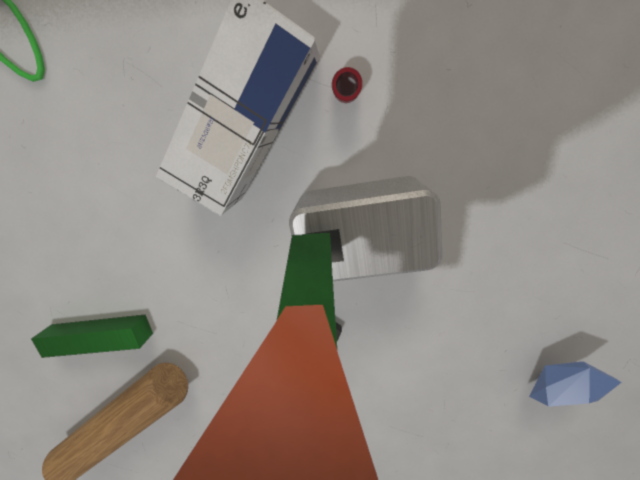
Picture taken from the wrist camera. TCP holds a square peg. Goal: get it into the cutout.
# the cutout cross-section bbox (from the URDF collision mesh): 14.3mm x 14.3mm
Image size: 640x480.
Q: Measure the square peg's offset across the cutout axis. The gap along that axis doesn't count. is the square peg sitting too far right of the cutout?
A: no

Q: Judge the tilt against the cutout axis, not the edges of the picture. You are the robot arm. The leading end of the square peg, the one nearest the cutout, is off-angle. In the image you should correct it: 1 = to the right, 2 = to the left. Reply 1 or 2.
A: 1

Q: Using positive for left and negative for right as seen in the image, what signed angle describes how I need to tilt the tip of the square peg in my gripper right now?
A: -5°

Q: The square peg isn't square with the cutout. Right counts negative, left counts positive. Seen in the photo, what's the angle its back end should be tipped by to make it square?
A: 5°

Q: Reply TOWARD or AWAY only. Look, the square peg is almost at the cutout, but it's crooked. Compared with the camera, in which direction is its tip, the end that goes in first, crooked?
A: TOWARD

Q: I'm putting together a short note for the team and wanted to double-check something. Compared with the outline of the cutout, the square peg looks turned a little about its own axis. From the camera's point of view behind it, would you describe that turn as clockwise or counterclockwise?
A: Clockwise

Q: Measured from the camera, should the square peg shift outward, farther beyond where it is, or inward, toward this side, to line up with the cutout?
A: Outward

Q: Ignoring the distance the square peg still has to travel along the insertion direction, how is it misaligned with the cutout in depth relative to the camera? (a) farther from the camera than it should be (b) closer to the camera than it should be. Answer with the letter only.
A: b

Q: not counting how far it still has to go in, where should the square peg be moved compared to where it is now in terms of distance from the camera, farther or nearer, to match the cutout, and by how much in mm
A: farther, 2.3 mm
